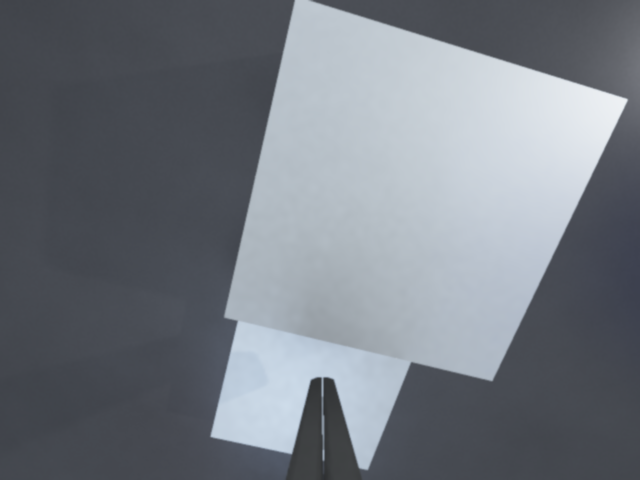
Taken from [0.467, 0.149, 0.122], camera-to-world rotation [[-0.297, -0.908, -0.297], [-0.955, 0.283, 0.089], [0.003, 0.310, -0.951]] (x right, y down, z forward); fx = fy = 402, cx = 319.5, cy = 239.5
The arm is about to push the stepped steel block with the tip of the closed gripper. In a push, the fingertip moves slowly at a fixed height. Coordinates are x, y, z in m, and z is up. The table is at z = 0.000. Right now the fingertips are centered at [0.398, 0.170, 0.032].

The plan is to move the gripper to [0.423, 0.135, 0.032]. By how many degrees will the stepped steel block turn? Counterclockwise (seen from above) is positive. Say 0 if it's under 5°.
14

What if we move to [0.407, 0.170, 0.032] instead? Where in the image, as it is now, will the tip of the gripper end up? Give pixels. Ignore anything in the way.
[311, 361]

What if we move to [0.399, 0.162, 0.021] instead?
[343, 354]

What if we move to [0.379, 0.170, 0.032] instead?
[342, 443]

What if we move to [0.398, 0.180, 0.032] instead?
[286, 399]

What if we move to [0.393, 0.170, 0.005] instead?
[325, 346]
